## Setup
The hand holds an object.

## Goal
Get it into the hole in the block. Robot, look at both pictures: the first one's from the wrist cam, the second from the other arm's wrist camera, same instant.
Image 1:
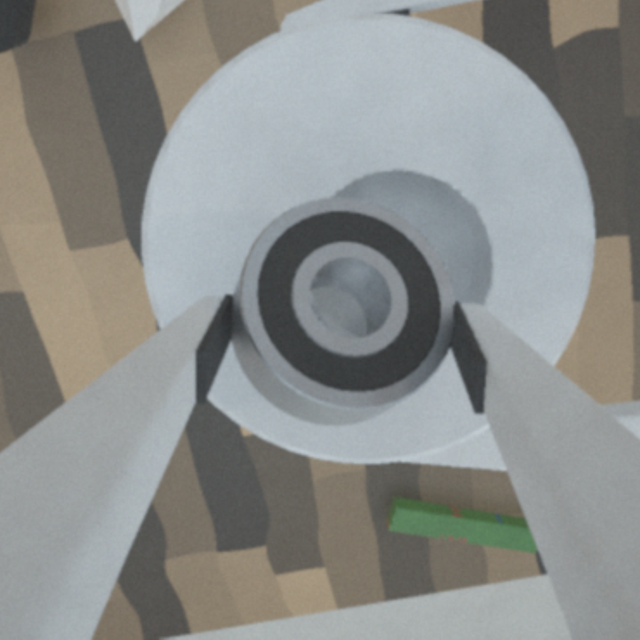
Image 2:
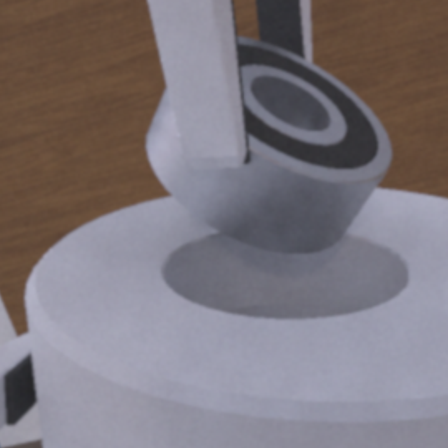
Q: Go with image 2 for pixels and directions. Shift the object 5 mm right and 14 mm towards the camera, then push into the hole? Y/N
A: No. Swing the object's back end 24° left and 20° away from the camera, pivoting on its leading end. Then make that move, and slide it straight in.
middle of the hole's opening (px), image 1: [397, 265]
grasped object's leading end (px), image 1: [329, 323]
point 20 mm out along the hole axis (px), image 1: [414, 284]
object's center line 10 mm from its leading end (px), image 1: [345, 303]
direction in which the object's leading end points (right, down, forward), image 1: [-0.20, 0.41, 0.89]
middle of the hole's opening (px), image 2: [286, 265]
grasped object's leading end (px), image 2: [252, 174]
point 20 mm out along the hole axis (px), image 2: [288, 116]
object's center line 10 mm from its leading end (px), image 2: [281, 121]
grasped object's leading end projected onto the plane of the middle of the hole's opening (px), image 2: [252, 232]
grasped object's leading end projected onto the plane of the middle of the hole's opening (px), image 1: [328, 312]

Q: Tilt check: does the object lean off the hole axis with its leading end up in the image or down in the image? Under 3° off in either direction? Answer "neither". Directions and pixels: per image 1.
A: down
